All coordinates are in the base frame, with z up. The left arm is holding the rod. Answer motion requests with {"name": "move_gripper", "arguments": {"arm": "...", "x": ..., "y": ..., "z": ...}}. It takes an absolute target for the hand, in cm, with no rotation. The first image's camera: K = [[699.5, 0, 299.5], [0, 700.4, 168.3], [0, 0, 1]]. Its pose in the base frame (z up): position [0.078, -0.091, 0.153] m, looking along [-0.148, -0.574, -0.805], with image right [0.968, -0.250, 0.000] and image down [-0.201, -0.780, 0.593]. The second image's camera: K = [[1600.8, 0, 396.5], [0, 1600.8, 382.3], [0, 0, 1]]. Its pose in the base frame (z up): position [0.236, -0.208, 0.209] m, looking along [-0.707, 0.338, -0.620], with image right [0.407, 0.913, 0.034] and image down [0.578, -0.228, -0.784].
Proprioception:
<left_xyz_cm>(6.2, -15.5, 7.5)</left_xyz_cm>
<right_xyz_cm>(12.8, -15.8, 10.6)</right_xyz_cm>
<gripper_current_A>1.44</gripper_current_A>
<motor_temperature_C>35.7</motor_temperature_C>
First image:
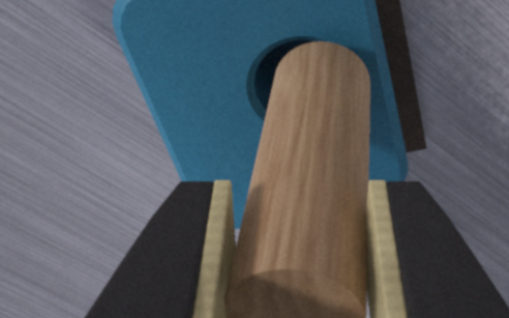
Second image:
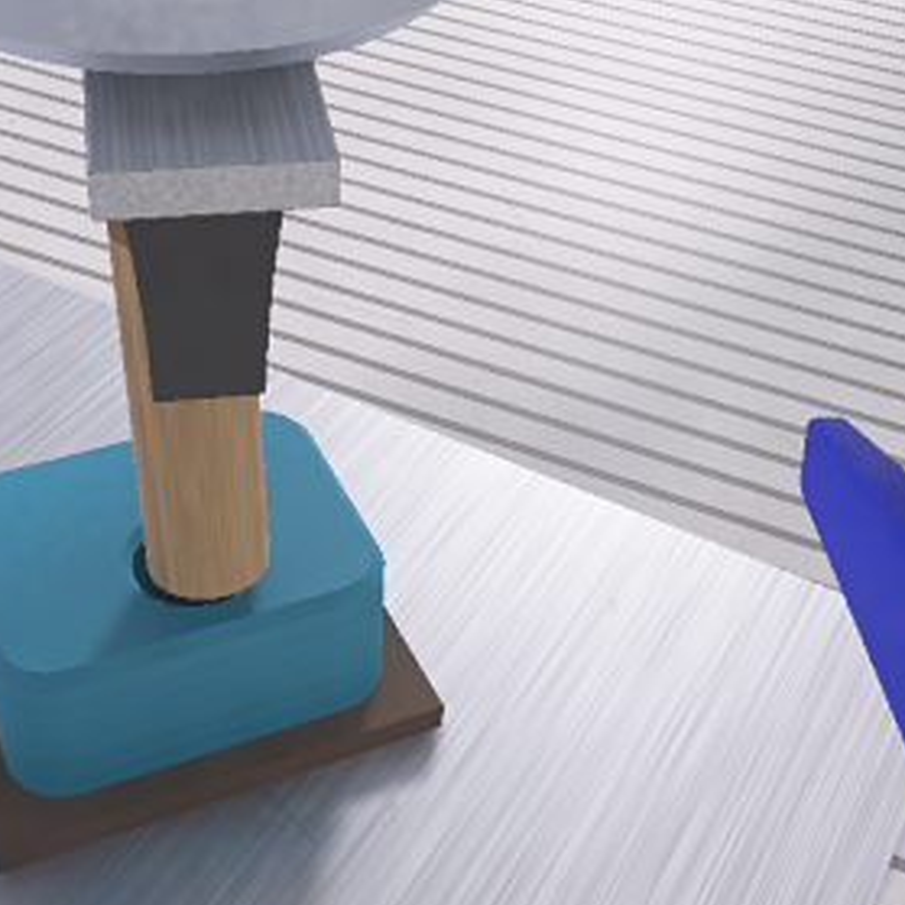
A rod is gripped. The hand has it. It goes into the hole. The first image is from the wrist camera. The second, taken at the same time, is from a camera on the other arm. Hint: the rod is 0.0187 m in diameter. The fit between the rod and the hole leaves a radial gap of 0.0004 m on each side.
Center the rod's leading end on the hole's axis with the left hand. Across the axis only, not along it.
{"name": "move_gripper", "arguments": {"arm": "left", "x": 5.8, "y": -15.6, "z": 7.5}}
